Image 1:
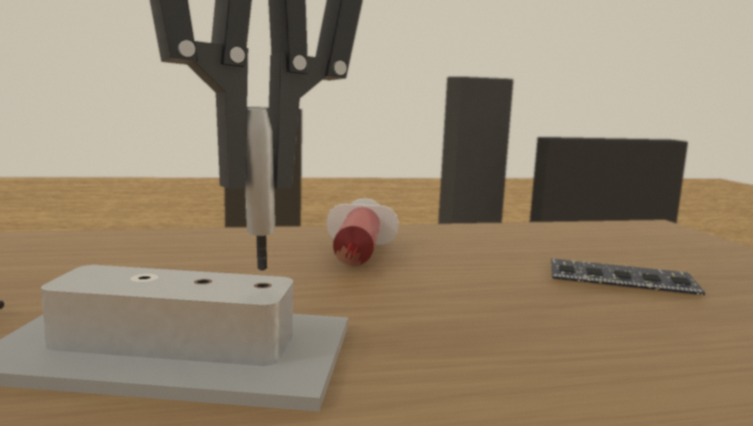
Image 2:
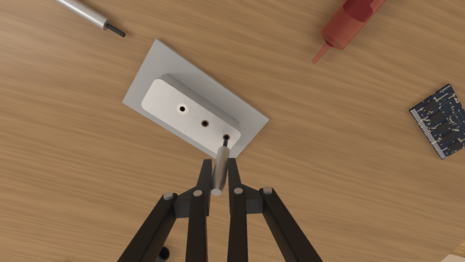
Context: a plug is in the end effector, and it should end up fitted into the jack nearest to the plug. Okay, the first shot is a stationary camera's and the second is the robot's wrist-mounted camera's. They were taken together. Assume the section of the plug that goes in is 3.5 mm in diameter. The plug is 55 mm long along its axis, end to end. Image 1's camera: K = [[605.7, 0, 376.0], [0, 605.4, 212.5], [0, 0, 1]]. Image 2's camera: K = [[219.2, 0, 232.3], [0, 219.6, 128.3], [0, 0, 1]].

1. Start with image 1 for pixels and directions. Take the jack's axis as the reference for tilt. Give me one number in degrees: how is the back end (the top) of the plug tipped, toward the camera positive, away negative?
+6°

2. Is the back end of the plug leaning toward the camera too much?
Yes

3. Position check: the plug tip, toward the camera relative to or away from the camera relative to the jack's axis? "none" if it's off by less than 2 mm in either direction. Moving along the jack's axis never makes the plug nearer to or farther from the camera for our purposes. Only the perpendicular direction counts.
none

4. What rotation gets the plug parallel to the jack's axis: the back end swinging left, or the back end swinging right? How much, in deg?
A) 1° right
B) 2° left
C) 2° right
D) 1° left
C

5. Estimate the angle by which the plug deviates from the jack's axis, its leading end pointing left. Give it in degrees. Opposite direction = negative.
-2
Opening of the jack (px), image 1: (262, 285)
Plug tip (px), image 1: (262, 269)
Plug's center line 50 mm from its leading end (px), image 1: (257, 124)
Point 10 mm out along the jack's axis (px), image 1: (262, 257)
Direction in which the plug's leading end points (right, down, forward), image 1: [-0.03, 0.95, 0.31]
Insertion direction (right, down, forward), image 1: [-0.04, 0.98, 0.20]
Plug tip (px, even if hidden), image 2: (225, 140)
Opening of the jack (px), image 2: (226, 137)
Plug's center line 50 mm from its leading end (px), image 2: (217, 186)
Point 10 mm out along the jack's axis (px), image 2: (225, 143)
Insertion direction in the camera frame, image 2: [0.01, -0.43, 0.90]
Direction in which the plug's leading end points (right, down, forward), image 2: [0.08, -0.51, 0.86]
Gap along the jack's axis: 5.9 mm
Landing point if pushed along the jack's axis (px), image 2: (226, 137)
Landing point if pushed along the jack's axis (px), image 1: (262, 285)
